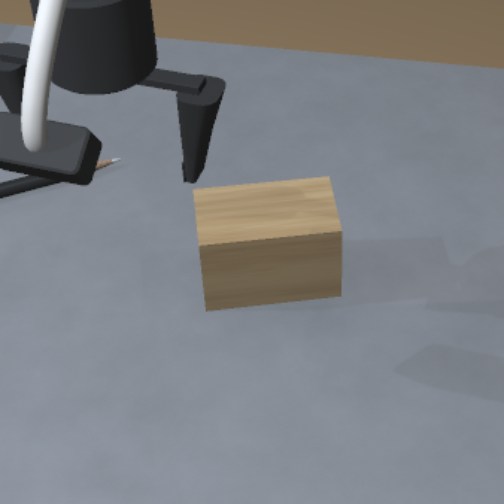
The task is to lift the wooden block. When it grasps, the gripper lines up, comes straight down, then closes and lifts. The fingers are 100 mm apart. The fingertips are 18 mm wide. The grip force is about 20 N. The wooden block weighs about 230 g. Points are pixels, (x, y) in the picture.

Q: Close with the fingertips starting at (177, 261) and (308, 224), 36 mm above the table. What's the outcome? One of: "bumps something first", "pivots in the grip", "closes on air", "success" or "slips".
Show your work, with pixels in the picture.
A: Way in: a finger hits the wooden block at (305, 188).
Answer: bumps something first
